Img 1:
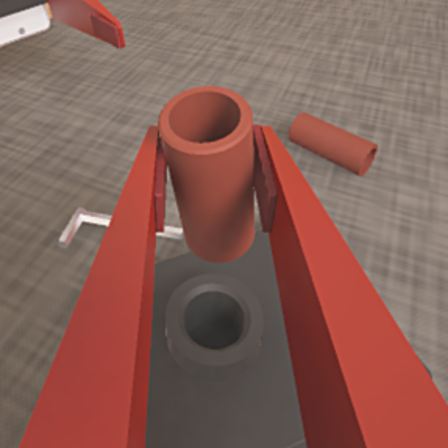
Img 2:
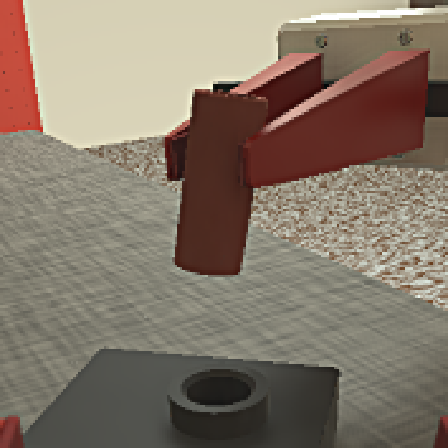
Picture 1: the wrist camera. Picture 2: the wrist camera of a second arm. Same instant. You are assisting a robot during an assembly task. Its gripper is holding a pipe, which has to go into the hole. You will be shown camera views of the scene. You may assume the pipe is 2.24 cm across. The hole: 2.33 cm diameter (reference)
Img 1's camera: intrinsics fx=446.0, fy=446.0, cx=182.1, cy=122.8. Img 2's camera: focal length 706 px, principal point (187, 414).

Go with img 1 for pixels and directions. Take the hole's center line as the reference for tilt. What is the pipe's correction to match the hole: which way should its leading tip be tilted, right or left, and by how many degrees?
Left, 5.0 degrees

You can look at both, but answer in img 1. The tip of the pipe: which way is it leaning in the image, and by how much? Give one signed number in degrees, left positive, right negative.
-5.0°

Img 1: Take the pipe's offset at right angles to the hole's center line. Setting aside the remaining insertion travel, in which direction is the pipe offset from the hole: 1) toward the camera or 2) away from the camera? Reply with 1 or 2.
2

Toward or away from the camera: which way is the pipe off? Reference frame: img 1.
Away from the camera

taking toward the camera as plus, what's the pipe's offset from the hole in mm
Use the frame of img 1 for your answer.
-2.0 mm

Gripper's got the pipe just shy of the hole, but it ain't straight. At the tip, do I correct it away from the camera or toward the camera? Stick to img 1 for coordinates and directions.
Toward
